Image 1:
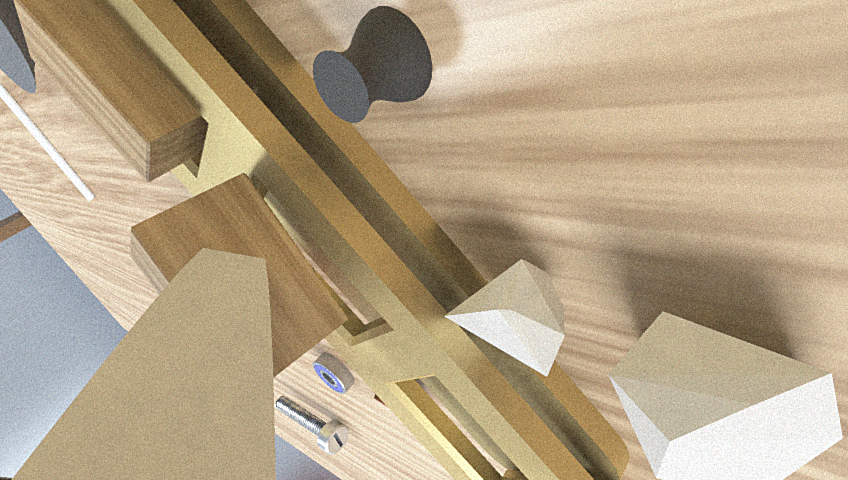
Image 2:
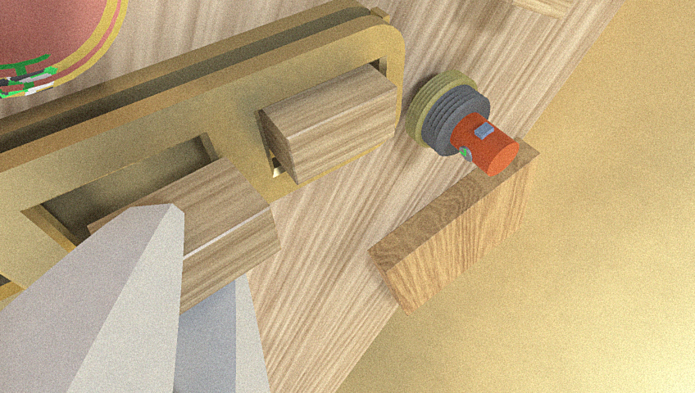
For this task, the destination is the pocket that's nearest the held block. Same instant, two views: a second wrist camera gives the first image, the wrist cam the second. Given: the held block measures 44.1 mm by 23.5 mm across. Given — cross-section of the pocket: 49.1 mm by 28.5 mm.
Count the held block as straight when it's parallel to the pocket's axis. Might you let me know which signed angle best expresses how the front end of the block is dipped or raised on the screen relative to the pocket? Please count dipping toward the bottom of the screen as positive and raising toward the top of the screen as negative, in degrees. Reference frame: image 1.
+6°
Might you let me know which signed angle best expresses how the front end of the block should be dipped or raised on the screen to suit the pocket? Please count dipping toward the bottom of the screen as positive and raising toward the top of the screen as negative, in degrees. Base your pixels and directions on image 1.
-6°
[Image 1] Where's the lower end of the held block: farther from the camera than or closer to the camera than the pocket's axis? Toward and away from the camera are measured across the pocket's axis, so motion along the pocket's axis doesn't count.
closer
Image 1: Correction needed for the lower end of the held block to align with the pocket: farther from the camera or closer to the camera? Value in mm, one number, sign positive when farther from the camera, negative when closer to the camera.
4.6
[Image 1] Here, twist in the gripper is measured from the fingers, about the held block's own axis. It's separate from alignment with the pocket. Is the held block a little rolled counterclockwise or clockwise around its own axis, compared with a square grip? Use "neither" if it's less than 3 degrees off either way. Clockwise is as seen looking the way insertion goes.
clockwise
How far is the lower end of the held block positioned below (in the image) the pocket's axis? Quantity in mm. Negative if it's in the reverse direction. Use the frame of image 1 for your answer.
-6.4
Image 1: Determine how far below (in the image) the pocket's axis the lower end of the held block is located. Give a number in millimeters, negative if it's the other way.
-6.4
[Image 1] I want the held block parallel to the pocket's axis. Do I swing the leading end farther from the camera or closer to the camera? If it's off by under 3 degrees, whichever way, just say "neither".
neither
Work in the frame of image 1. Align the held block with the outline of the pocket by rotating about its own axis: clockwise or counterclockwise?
counterclockwise
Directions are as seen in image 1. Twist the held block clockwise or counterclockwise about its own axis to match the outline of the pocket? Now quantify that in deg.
3 degrees counterclockwise
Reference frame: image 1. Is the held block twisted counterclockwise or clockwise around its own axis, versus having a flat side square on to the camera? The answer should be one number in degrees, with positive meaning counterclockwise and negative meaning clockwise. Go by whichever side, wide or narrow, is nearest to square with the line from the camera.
4
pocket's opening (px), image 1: (307, 270)
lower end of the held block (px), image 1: (285, 257)
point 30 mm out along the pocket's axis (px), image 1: (219, 344)
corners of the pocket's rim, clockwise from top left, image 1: (257, 182), (386, 325), (348, 341), (239, 221)
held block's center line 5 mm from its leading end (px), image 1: (270, 267)
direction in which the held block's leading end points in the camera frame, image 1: [0.66, -0.50, 0.56]
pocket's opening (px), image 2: (144, 202)
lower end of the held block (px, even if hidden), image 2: (173, 210)
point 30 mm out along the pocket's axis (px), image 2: (174, 272)
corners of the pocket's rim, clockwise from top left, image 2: (32, 212), (202, 138), (228, 195), (90, 262)
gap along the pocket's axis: 4.1 mm
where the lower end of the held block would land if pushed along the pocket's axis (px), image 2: (169, 202)
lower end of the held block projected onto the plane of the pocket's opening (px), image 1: (297, 248)
